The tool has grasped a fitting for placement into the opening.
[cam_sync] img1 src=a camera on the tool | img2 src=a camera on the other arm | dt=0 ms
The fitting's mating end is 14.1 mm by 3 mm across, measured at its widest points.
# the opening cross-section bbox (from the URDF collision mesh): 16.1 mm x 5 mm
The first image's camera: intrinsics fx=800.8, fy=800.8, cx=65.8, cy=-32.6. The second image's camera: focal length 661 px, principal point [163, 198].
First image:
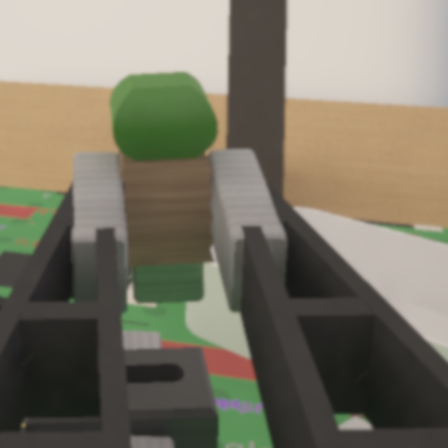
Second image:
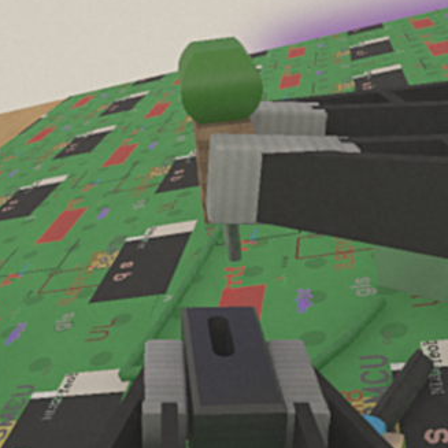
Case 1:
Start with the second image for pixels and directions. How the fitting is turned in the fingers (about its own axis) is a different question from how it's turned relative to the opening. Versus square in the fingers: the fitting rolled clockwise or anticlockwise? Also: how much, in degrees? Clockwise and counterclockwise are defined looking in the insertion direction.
0°

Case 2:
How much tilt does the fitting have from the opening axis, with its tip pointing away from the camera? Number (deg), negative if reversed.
3

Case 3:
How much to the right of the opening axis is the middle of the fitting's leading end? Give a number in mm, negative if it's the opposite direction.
1.7

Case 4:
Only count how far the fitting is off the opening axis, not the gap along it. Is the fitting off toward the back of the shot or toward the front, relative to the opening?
Toward the back

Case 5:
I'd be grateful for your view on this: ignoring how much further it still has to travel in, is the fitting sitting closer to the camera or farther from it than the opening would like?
farther

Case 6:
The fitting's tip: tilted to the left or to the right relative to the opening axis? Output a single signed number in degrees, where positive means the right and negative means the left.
7

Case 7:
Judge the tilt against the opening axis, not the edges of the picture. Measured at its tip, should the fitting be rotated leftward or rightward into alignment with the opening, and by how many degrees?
Leftward, 7°
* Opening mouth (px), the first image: [145, 373]
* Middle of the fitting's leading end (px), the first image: [168, 298]
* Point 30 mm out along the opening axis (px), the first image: [145, 248]
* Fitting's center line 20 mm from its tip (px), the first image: [164, 203]
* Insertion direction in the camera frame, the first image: [0.03, 0.96, 0.29]
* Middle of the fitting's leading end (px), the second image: [232, 246]
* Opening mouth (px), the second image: [220, 335]
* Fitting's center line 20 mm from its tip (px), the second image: [224, 162]
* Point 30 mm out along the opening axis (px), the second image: [225, 214]
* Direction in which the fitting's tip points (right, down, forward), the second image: [0.12, 0.90, 0.41]
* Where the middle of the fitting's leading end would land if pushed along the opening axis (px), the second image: [228, 324]
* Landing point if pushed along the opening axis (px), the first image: [168, 381]

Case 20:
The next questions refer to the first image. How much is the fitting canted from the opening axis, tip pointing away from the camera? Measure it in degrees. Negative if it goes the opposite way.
-7

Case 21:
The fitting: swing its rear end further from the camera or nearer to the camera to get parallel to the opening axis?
Nearer
